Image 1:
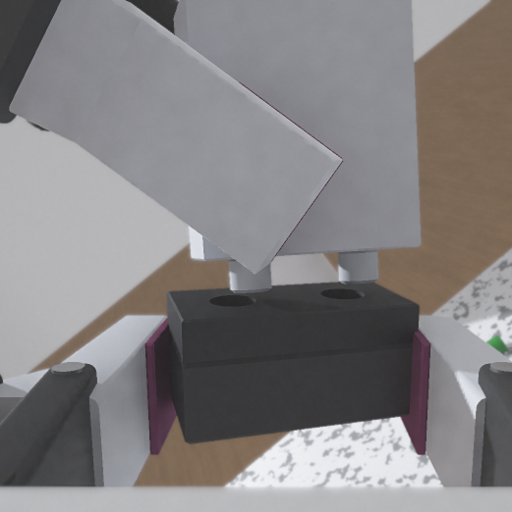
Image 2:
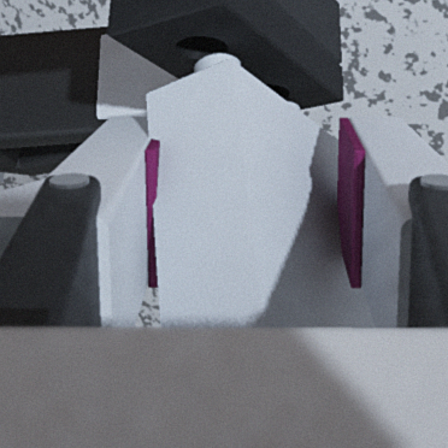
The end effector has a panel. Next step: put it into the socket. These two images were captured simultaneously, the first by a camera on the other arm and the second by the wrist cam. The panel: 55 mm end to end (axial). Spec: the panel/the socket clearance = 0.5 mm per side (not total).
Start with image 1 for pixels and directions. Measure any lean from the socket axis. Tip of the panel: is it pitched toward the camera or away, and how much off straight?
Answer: Toward, 8°
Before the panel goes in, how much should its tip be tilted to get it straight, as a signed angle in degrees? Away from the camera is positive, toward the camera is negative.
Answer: +8°
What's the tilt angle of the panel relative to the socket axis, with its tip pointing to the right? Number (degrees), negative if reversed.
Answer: +4
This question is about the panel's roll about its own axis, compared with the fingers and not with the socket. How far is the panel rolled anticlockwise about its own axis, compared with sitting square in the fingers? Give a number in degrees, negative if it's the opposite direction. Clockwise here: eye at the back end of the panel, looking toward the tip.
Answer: +30
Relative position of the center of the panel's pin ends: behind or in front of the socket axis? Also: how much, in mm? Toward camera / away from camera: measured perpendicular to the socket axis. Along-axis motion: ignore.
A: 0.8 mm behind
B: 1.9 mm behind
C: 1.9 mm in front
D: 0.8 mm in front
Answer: B
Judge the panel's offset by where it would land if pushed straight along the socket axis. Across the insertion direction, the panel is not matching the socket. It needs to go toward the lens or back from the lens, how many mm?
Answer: Toward the lens, 1.9 mm.
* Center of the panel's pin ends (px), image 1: (306, 286)
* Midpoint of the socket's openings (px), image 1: (289, 297)
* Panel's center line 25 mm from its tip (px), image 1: (299, 161)
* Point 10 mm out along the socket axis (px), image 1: (289, 248)
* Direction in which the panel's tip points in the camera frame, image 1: [0.06, 0.99, 0.09]
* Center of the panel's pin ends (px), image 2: (250, 88)
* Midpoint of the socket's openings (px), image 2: (236, 72)
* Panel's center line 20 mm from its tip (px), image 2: (264, 187)
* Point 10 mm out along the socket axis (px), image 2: (235, 123)
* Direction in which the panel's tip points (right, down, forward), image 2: [-0.12, -0.86, 0.49]
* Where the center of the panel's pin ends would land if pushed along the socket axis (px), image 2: (250, 79)
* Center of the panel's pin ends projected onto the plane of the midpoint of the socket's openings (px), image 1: (306, 295)
